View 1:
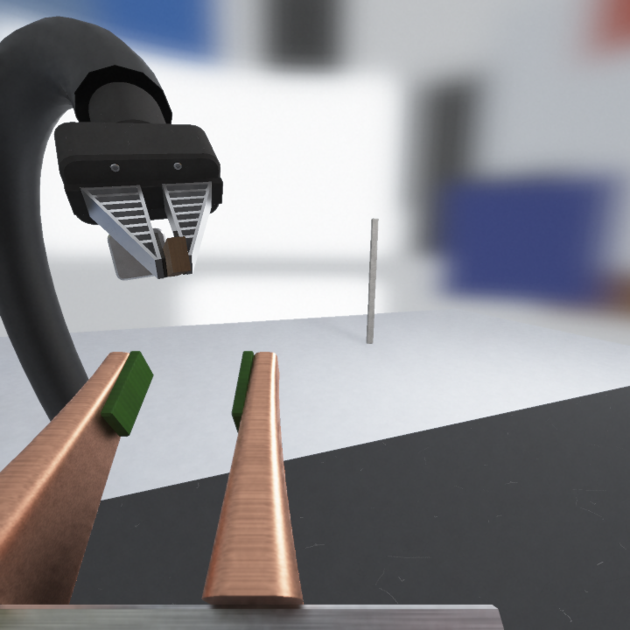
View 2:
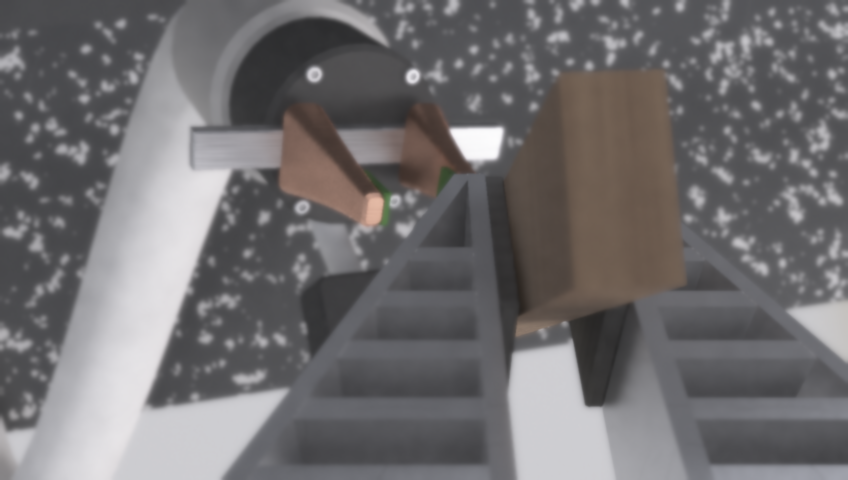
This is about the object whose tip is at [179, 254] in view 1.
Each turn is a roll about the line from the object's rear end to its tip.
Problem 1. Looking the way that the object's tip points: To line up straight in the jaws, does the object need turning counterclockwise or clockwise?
clockwise
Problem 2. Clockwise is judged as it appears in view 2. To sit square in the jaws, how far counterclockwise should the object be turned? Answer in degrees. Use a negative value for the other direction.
-2.4
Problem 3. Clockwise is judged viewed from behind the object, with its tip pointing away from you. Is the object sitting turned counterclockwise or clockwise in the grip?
counterclockwise
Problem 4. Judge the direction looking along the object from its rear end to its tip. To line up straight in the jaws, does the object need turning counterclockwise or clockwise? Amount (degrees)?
clockwise, 2.4 degrees
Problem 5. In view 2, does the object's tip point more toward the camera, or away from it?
away
